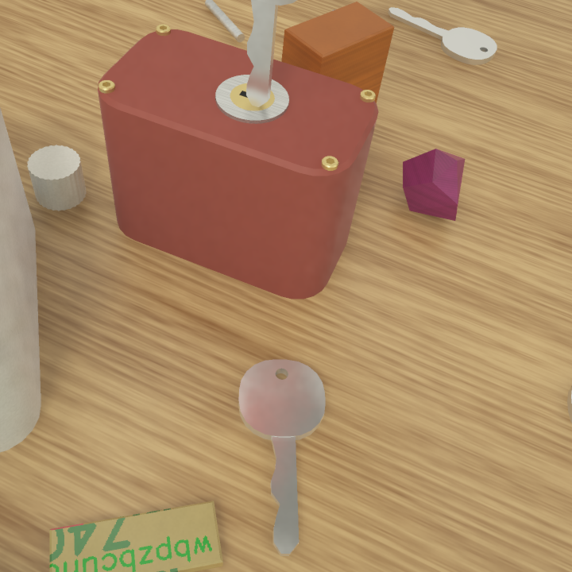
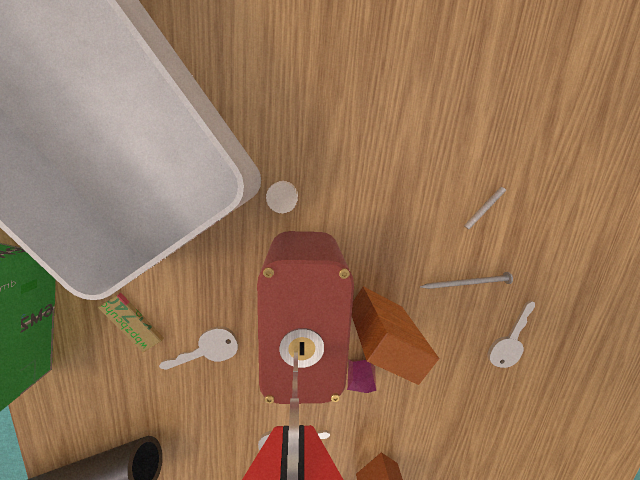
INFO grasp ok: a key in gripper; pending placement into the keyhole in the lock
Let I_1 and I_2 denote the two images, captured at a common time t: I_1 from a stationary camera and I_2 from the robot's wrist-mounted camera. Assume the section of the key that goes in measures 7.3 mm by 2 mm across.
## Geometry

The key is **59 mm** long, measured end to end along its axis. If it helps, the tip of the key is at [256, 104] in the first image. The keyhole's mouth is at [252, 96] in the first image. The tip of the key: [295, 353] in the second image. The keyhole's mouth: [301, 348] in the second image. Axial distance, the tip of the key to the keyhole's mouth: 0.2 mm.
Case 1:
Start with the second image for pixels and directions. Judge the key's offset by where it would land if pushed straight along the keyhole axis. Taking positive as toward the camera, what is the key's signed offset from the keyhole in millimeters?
-2.5 mm

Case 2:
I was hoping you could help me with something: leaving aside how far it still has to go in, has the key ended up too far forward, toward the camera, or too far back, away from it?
back
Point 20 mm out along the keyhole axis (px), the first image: [256, 36]
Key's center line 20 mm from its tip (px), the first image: [260, 43]
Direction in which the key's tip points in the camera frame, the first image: [-0.09, 0.61, 0.78]
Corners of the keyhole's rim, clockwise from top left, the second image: [299, 342], [304, 342], [304, 355], [299, 355]
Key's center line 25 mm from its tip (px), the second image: [294, 394]
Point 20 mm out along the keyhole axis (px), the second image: [302, 379]
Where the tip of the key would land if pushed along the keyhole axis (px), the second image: [295, 353]
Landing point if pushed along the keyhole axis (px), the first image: [256, 104]

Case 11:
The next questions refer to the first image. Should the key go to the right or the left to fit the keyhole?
It should go to the left.

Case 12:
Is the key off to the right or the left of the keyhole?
It's off to the right.
